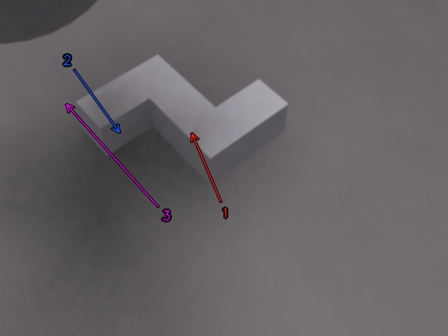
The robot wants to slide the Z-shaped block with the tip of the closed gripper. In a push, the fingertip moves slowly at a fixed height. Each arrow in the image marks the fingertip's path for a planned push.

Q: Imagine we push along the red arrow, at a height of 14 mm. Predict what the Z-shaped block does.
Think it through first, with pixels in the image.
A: The push goes from (220, 201) to (192, 133).
In the image, it goes mostly up.
The center of mass is at (183, 117).
The push's line passes through the center of mass.
Pushing up, through the center of mass, slides it with almost no turn.
Answer: It slides along with almost no turn.
